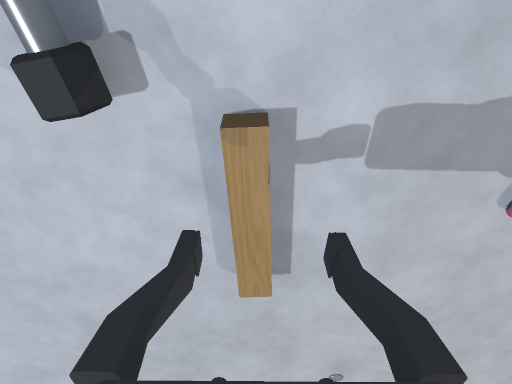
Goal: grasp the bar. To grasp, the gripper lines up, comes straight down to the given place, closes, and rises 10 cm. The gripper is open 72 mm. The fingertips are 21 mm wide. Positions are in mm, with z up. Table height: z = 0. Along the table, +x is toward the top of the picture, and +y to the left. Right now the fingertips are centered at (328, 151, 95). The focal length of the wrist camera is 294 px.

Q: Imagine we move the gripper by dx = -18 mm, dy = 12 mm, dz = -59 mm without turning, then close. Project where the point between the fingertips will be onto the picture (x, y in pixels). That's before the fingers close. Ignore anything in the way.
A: (246, 207)

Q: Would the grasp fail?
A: Yes.

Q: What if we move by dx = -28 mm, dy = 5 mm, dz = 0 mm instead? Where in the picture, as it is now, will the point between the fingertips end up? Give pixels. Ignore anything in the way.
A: (254, 277)

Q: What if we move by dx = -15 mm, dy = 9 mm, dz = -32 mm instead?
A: (249, 227)

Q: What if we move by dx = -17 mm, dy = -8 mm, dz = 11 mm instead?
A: (277, 279)

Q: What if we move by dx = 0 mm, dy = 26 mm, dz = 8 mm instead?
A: (217, 254)

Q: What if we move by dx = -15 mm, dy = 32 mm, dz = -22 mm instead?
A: (214, 237)

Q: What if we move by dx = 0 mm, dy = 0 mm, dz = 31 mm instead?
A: (264, 288)

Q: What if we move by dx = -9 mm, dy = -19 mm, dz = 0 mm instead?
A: (295, 254)

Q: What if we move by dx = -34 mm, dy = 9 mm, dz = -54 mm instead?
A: (250, 227)
